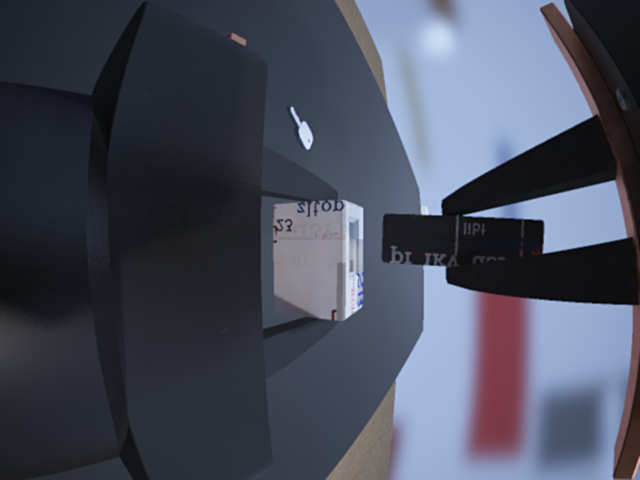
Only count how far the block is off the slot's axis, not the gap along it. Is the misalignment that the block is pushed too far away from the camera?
No
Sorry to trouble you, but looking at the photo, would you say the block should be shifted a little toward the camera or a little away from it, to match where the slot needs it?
away
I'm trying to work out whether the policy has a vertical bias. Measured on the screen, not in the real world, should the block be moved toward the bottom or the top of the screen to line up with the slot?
Bottom
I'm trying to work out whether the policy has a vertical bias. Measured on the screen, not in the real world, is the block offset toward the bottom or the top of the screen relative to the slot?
Top
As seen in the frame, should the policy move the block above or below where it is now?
Below
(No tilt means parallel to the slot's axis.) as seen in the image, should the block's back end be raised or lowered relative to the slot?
it should be raised.
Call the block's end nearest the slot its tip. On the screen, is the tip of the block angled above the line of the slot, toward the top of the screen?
Yes
